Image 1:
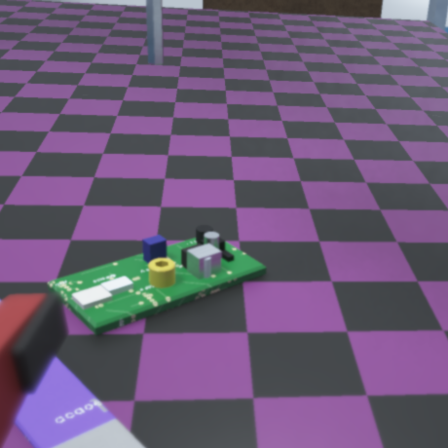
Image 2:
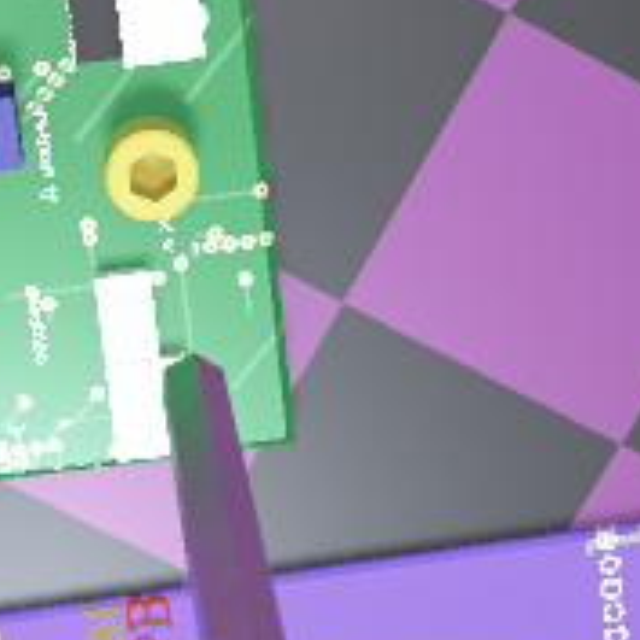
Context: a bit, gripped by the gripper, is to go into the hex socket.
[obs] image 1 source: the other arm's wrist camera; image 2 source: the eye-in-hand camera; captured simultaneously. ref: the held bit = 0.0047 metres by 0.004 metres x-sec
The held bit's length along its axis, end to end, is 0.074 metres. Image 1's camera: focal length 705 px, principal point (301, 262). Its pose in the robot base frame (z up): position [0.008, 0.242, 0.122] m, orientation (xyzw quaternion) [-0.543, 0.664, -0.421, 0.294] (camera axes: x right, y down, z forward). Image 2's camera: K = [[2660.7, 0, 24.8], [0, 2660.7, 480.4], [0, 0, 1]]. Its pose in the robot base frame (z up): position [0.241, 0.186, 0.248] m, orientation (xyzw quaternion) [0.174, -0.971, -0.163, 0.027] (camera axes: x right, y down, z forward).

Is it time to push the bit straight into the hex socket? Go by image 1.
Not yet. Twist the bit 8 deg anticlockwise, as seen from its back end. Then slide it straight in.
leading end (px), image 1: (156, 63)
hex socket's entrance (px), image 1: (161, 263)
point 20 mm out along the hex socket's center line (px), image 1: (160, 207)
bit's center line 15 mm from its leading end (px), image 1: (154, 7)
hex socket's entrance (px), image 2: (152, 176)
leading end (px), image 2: (192, 383)
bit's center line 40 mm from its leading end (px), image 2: (234, 602)
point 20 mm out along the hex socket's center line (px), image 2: (162, 229)
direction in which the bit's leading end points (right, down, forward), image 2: [0.00, -0.33, 0.95]
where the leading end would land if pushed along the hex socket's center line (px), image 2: (153, 176)
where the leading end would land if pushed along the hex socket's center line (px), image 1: (162, 263)
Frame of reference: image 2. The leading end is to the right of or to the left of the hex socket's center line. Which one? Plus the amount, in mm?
0.0 mm
